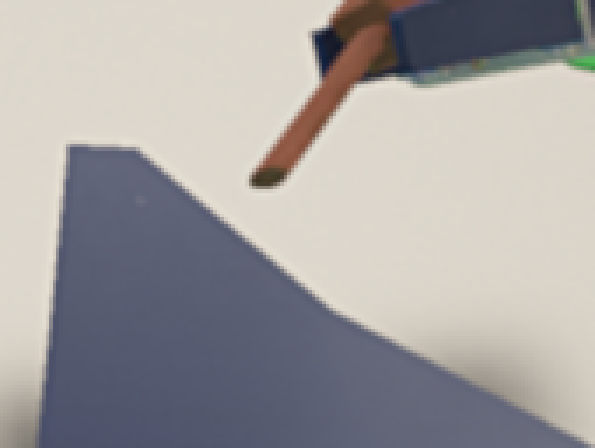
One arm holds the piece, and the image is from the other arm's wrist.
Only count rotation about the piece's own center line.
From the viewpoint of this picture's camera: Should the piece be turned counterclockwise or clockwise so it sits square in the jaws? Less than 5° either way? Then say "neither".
Clockwise
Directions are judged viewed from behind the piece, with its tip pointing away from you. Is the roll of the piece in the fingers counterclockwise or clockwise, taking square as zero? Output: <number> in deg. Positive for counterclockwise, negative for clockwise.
-13
